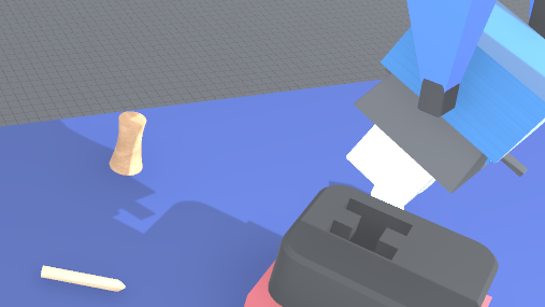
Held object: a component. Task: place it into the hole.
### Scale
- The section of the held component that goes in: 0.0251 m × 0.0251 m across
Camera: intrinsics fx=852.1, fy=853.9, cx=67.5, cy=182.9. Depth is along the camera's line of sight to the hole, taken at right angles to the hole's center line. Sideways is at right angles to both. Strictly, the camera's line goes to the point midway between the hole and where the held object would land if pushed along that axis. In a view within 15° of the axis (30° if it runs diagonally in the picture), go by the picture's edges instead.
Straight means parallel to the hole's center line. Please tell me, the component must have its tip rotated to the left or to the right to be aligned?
To the right.
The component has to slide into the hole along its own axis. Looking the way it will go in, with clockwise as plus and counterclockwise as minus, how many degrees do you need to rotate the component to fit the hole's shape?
-9°
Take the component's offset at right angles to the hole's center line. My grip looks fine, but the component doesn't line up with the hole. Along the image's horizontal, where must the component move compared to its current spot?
To the right of it.
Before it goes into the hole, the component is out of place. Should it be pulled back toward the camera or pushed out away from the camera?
Pushed out
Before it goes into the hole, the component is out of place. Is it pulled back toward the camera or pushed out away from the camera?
Pulled back
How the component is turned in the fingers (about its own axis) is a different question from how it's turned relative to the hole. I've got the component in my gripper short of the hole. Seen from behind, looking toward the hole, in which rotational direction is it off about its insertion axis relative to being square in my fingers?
Counter-clockwise
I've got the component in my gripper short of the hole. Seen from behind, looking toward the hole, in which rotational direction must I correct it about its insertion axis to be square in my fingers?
Clockwise
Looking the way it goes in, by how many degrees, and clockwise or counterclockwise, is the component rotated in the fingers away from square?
It's rotated 4° counterclockwise away from square.
